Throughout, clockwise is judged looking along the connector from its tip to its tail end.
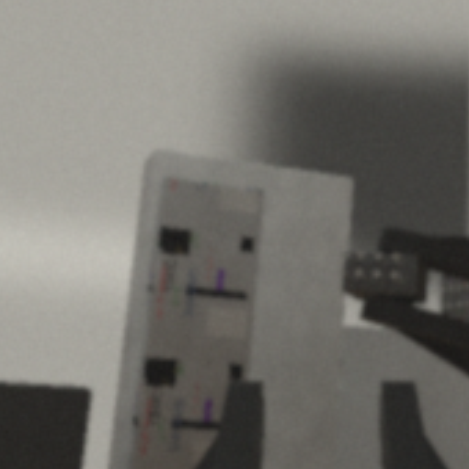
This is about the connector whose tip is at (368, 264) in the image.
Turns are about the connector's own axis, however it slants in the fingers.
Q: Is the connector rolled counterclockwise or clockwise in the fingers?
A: counterclockwise

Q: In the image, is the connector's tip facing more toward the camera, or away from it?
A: toward
